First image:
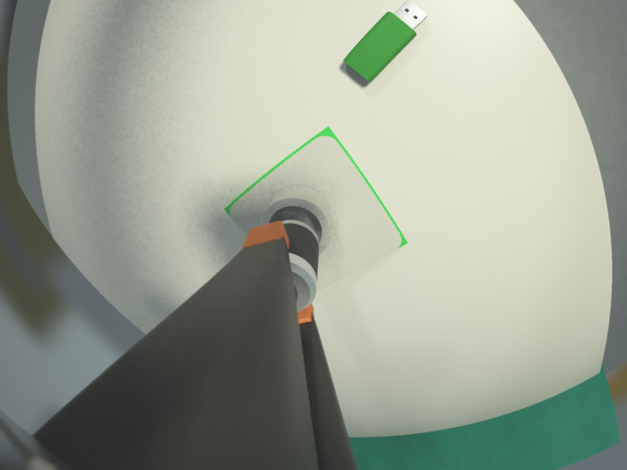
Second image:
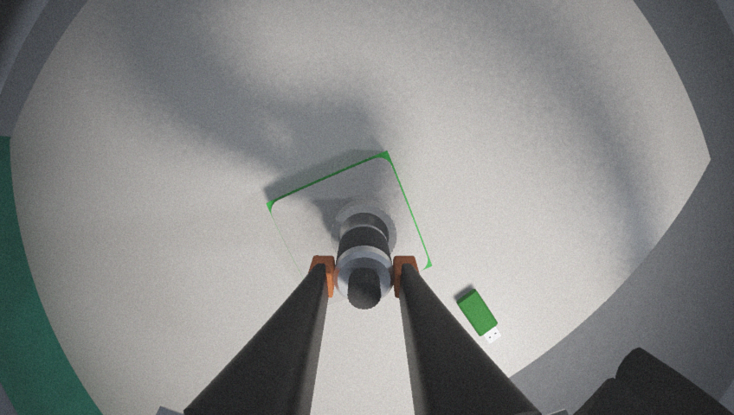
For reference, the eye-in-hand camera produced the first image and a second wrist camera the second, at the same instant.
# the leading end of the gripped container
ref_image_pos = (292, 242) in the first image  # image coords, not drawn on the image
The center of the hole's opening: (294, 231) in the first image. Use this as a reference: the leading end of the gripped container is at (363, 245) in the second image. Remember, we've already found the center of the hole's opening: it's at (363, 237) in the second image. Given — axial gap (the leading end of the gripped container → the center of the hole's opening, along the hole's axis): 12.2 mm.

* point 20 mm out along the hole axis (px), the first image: (287, 250)
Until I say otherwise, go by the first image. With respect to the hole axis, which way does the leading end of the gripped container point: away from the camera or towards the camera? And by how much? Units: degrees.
2.9 degrees away
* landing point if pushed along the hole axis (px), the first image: (296, 231)
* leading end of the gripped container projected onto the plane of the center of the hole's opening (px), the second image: (363, 239)
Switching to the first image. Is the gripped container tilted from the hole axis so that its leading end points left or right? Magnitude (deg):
2.8 degrees left
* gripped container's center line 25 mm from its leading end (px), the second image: (363, 266)
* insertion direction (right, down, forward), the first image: [0.12, -0.49, 0.87]
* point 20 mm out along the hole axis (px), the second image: (363, 248)
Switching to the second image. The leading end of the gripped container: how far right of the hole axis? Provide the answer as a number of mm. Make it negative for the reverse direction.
0
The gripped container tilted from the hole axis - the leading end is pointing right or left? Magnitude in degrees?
0.9 degrees left
